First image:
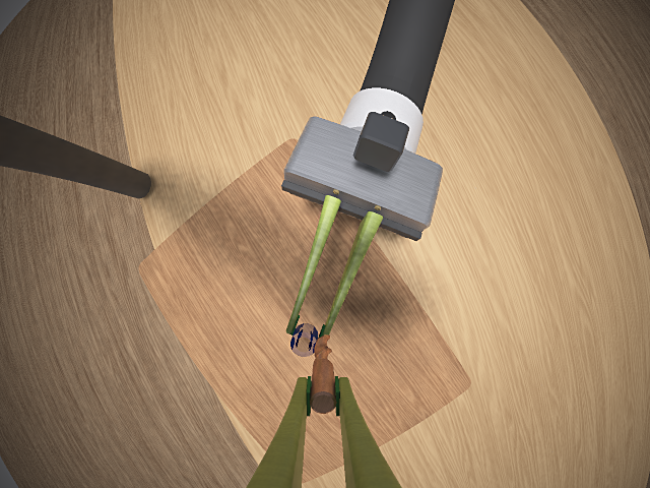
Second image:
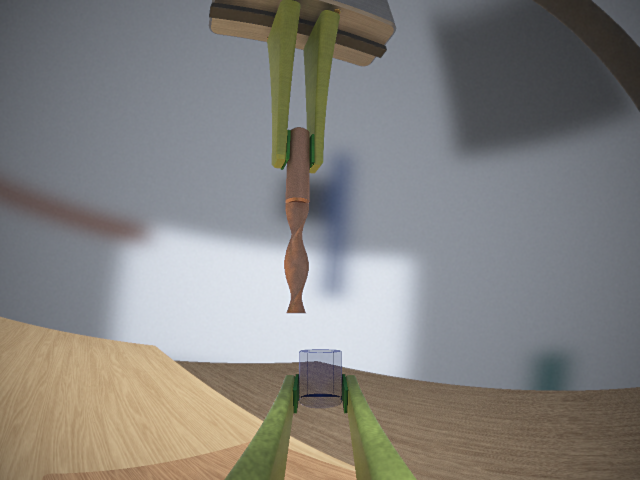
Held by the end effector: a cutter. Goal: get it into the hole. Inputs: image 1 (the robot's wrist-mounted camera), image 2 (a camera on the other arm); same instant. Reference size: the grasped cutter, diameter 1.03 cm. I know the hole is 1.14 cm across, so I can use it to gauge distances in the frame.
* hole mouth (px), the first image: (303,344)
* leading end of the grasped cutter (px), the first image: (323,339)
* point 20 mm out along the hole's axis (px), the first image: (301,355)
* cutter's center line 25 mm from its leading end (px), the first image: (323,352)
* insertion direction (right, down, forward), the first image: [0.01, -0.01, 1.00]
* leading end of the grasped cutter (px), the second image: (296,313)
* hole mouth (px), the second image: (320,350)
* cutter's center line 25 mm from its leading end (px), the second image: (296,251)
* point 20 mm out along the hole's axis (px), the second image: (320,306)
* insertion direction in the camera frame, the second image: [0.00, 0.96, -0.27]
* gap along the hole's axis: 16 mm
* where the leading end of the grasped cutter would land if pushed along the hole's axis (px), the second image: (296,354)
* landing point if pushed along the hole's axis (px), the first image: (323,332)
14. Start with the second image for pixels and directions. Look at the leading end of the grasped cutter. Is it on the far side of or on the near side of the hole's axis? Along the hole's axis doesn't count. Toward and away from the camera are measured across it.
near side
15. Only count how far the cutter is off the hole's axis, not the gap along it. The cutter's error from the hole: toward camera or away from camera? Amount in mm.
Toward camera, 13 mm.
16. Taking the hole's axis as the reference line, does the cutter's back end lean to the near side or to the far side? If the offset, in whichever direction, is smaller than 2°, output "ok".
ok
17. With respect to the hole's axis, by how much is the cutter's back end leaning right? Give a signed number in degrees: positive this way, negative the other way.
-1
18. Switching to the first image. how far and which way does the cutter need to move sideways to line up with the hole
12 mm left
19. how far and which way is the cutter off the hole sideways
12 mm right
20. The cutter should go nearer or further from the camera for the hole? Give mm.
Further, 11 mm.
